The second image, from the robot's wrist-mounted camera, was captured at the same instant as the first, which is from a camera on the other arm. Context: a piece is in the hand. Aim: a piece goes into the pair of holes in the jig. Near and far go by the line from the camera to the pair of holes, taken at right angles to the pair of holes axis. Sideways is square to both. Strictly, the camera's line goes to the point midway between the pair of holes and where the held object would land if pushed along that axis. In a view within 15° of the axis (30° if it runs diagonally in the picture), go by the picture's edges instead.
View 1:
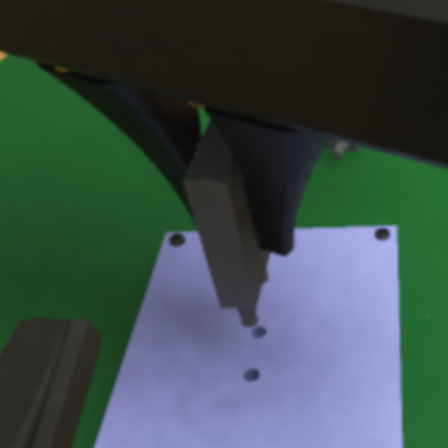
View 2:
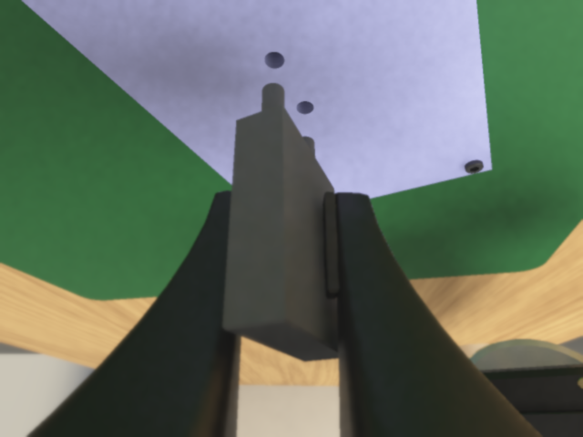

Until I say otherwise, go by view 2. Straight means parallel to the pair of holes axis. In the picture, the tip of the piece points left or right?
left
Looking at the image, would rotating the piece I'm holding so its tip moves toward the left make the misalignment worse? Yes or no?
Yes
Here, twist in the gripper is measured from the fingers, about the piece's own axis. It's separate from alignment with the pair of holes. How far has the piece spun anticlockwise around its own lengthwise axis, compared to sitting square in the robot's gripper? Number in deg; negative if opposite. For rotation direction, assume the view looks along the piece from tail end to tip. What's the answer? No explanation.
24
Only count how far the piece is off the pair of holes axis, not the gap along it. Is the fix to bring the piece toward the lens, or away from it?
Away from the lens, 6.4 mm.
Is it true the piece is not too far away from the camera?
Yes
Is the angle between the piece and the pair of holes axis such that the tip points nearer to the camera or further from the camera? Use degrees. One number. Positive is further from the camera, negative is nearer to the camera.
1
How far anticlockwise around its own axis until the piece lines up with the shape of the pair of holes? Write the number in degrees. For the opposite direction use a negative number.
3
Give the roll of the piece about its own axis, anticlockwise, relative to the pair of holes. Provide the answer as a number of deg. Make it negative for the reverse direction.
-3
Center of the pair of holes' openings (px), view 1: (255,353)
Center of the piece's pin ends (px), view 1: (255,300)
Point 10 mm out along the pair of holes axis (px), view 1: (248,331)
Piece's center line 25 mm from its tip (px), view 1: (240,235)
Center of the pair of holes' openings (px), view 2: (290,85)
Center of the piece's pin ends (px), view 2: (290,117)
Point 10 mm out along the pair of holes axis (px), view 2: (290,113)
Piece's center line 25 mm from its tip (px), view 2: (292,208)
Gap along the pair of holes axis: 17.6 mm
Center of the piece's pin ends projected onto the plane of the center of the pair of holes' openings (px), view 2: (291,65)
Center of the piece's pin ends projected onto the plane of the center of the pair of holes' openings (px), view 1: (266,339)
